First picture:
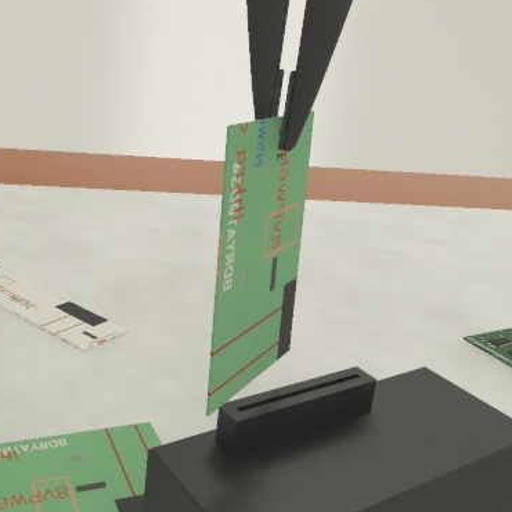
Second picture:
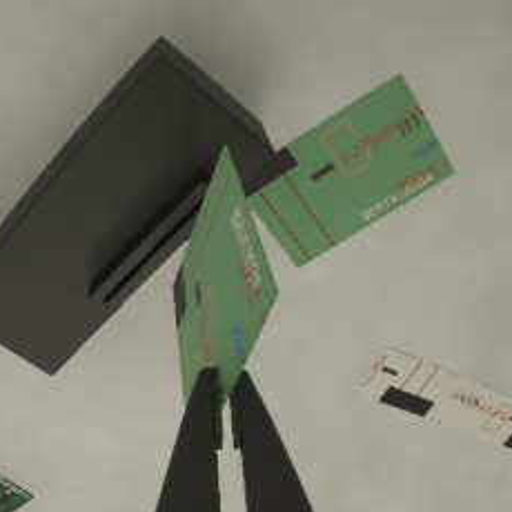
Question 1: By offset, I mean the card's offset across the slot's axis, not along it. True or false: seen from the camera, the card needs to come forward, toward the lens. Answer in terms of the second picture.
False
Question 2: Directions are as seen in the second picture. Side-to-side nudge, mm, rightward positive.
-16.1 mm
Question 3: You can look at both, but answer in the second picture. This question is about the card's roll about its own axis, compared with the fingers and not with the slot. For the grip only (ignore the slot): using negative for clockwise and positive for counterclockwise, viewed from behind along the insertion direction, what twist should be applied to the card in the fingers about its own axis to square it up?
18°
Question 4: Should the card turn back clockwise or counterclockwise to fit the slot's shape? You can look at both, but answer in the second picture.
clockwise
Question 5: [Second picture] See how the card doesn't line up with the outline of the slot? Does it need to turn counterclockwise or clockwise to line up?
clockwise
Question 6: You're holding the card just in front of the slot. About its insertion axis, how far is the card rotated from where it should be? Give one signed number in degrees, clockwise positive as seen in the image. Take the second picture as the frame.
-24°
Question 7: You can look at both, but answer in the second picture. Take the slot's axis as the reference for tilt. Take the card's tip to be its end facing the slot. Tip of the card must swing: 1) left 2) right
2
